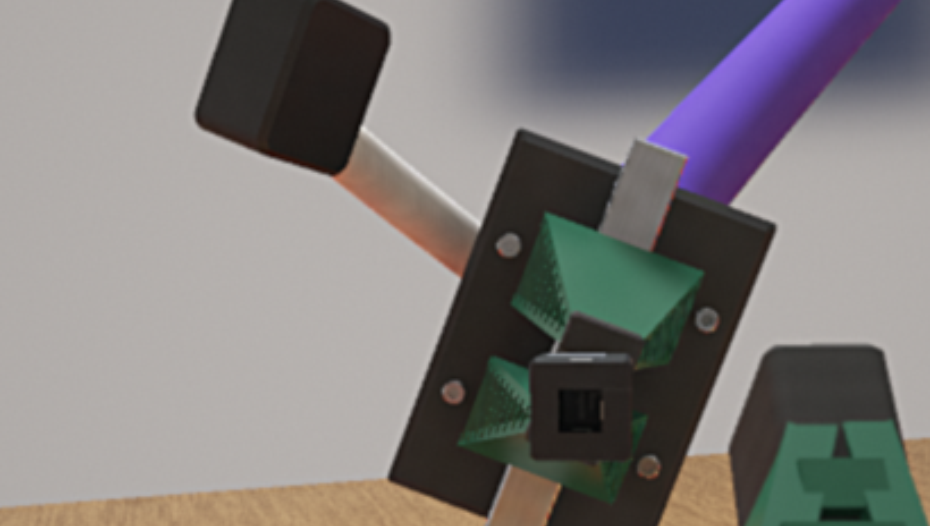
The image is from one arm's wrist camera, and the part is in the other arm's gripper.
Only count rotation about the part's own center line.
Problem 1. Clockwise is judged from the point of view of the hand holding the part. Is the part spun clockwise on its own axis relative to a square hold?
yes
